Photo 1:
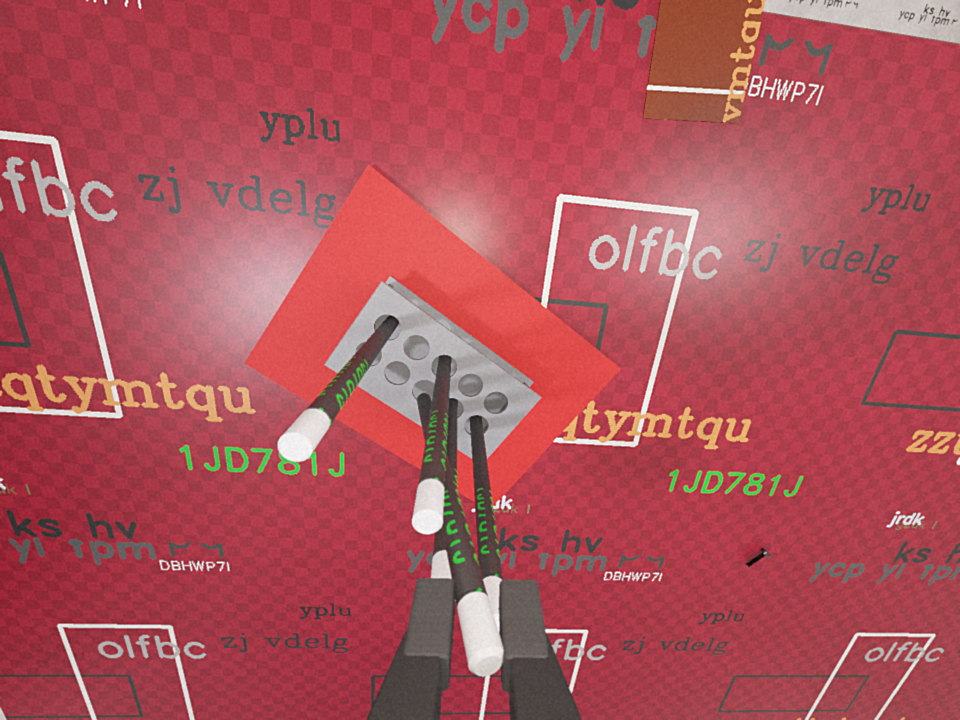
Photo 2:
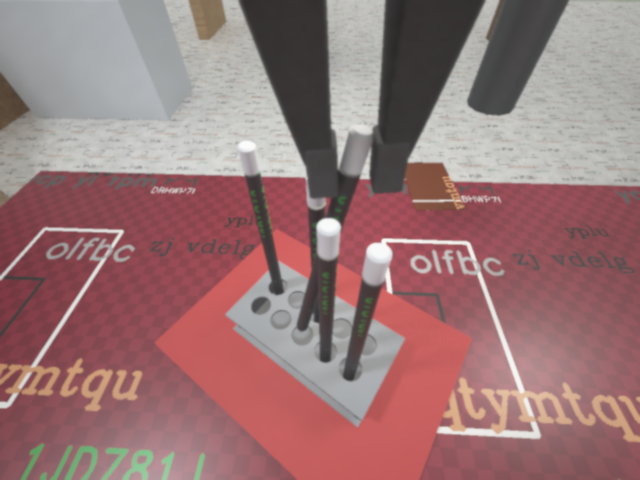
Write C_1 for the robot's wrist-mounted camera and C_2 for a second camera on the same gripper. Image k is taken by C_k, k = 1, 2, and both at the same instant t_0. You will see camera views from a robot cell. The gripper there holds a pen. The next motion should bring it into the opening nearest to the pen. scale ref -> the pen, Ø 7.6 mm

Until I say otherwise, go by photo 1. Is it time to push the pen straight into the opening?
No. Tilt the pen's tail end 10.1° to the left and 3.3° further from the camera, pivoting on its leading end. Then push it straight in.
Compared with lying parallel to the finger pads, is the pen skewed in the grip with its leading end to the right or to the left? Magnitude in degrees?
14.3° left
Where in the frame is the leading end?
(422, 392)
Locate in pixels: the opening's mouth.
(424, 391)
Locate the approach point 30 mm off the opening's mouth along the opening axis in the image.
(419, 416)
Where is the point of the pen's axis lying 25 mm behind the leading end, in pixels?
(426, 412)
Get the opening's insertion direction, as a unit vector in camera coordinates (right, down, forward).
[-0.06, -0.32, 0.95]
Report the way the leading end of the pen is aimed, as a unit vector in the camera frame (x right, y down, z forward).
[-0.24, -0.30, 0.92]
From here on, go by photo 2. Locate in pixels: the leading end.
(300, 331)
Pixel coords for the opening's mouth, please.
(302, 334)
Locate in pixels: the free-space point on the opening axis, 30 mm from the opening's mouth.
(299, 314)
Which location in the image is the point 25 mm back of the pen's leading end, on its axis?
(305, 314)
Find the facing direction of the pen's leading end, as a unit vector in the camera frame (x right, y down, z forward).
[-0.18, 0.65, 0.74]
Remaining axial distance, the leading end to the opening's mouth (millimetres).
3 mm
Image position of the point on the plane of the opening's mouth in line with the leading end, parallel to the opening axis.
(300, 333)
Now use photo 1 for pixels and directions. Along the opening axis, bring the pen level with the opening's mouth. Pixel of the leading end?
(422, 390)
